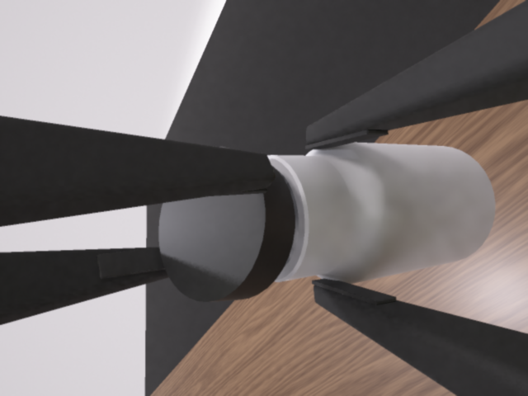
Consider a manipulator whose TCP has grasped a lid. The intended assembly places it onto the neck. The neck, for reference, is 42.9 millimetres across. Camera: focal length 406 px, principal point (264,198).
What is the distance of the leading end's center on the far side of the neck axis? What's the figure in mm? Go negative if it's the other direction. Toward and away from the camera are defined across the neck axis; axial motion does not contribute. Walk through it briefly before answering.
Leading end at (237,226), neck at (267,218)
Gap along the axis ≈ 10.8 mm
Pushed straight on, it lands at (265,223)
Its miss has a component of 2.3 px away from the camera
Scale that way ≈ 1.58 px/mm
Offset = 2.3 / 1.58 = 1.5 mm
Answer: 1.5
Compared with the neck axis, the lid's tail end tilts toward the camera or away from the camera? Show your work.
If it were straight, the lid would be seen about 62° from end-on
It's seen about 44° from end-on
Its tail end leans 62 - 44 = 18° toward the camera, so its leading end points away from the camera
Answer: toward
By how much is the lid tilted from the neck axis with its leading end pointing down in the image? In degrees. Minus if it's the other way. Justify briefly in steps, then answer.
Leading end at (237,226)
10 mm back along its center line: (215,223)
If it were straight, that would be at (209,229)
The difference has a component of 5.1 px up in the image
At about 3.22 px/mm, that's 5.1 / 3.22 = 1.6 mm
Its tail end leans asin(1.6 / 10) = 9° that way, so its leading end points down in the image
Answer: 9
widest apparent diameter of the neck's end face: 122 px
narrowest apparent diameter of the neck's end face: 66 px
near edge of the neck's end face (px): (304,215)
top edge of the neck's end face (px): (261,158)
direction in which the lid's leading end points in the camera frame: [0.64, 0.15, 0.75]
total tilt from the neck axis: 20 degrees
